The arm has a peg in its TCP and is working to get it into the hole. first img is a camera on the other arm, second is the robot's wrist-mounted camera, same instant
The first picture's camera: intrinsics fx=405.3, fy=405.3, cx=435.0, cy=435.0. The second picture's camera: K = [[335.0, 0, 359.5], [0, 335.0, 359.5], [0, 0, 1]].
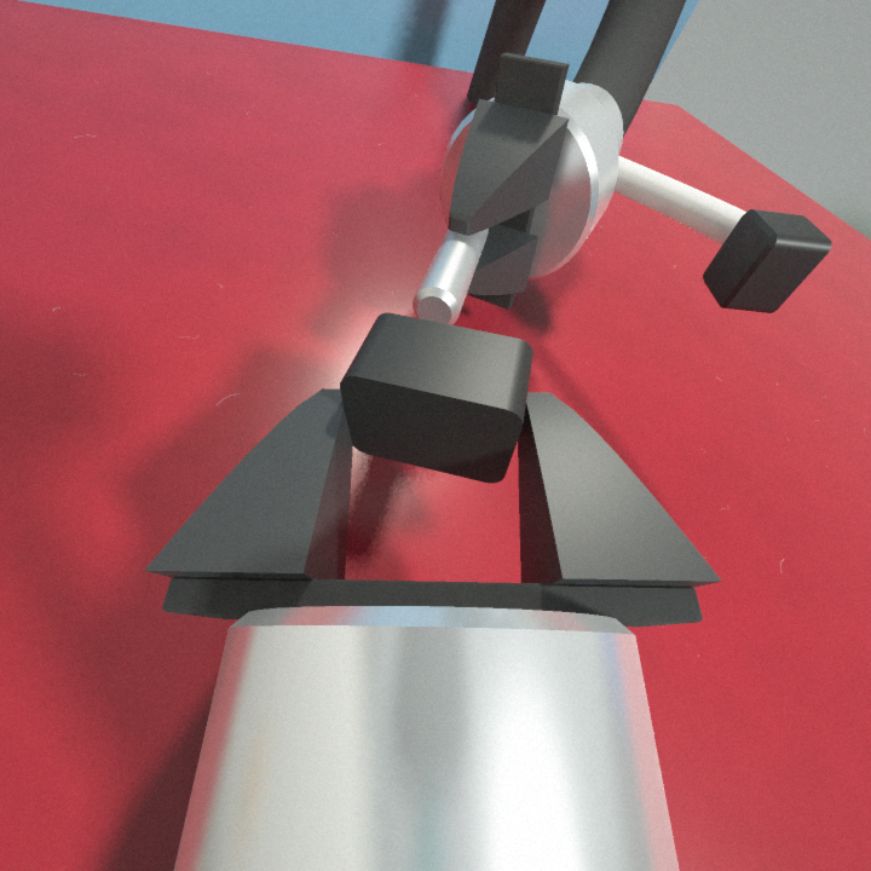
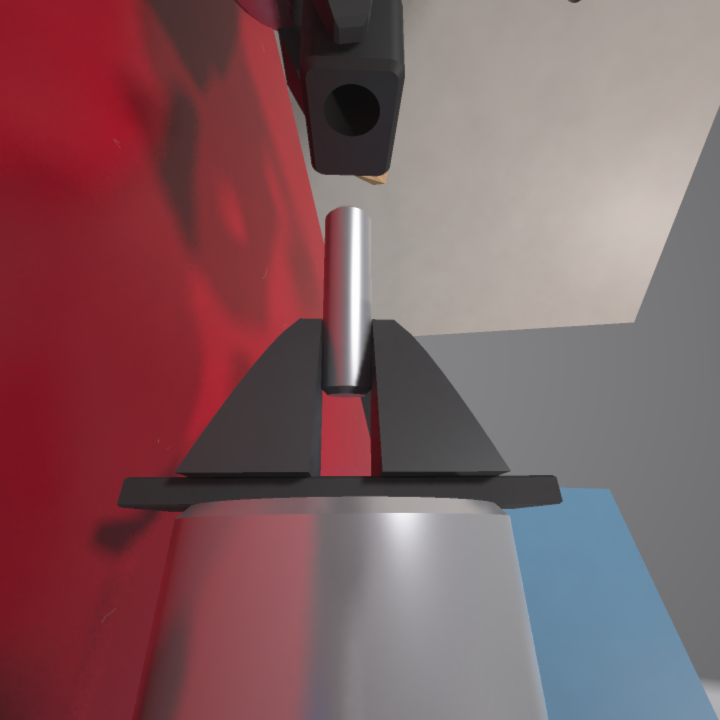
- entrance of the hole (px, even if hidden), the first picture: (474,370)
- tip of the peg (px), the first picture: (434,312)
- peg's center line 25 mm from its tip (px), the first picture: (451,271)
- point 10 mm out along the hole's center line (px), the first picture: (480,347)
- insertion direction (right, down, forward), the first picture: [-0.24, 0.76, -0.61]
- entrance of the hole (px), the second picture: (352,112)
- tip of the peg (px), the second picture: (348,216)
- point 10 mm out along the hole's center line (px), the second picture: (351,140)
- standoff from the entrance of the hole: 22.8 mm
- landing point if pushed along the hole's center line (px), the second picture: (348,157)
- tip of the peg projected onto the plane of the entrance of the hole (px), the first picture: (414,359)
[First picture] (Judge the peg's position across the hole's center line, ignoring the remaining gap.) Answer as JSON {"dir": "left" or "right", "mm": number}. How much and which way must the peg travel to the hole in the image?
{"dir": "right", "mm": 16.6}
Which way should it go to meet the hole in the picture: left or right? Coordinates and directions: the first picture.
Right
